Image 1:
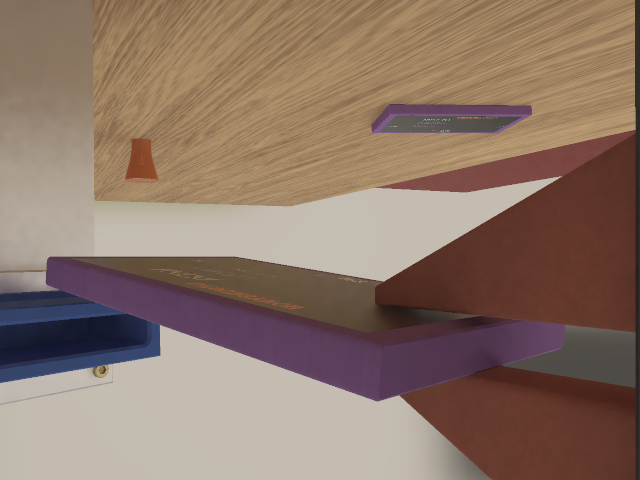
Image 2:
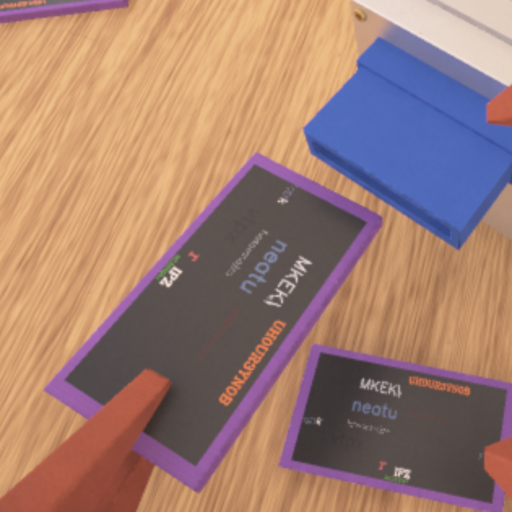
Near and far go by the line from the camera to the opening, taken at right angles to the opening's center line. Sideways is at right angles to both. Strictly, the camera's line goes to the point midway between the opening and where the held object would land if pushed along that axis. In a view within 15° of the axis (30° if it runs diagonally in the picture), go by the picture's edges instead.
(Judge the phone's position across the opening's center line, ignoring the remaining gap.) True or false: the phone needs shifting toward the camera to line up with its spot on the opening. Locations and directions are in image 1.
True

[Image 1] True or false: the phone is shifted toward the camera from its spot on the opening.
False

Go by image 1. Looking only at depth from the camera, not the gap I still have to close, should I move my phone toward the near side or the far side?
Toward the near side.

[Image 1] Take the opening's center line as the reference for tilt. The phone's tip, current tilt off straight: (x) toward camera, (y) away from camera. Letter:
y

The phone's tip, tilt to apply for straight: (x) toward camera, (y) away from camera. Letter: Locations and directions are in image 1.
x

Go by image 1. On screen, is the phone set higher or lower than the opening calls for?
higher

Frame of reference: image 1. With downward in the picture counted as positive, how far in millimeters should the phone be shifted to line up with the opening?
+18.8 mm

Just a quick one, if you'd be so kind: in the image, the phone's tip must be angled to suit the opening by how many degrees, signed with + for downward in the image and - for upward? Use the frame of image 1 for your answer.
+8°

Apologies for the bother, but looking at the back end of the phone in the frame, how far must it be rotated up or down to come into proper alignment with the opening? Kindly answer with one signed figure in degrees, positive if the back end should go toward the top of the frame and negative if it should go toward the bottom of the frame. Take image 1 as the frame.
+8°

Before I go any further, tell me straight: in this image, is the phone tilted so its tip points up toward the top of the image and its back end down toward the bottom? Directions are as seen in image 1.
Yes
